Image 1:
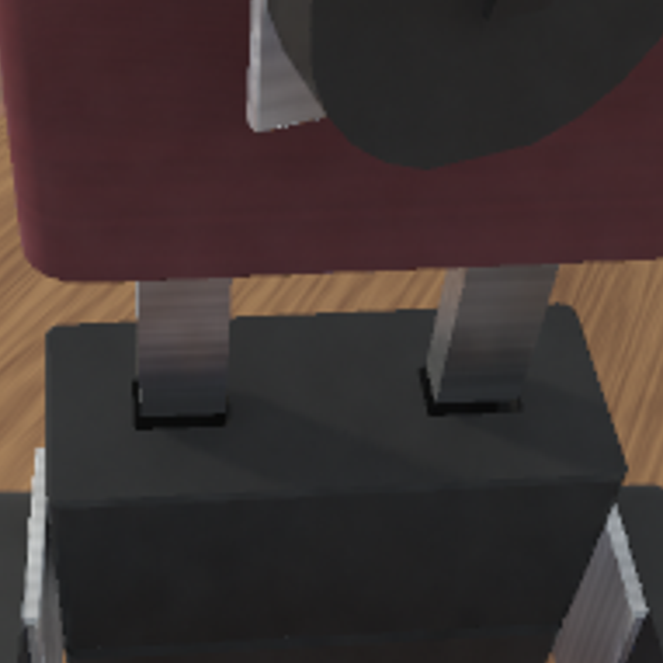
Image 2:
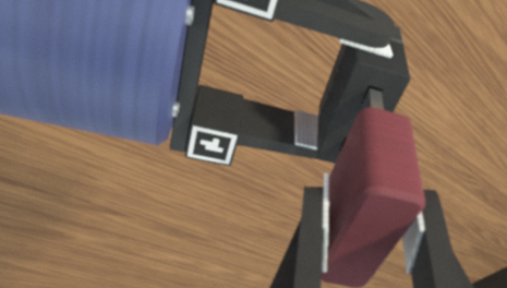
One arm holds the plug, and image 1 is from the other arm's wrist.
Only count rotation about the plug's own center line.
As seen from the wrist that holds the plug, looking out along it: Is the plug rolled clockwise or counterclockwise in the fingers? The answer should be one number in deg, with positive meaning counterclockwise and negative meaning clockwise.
-16.1
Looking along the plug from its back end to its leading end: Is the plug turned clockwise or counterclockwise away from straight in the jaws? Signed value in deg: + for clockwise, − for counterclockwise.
16.1
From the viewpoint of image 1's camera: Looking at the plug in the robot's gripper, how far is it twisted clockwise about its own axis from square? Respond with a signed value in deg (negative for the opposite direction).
16.1
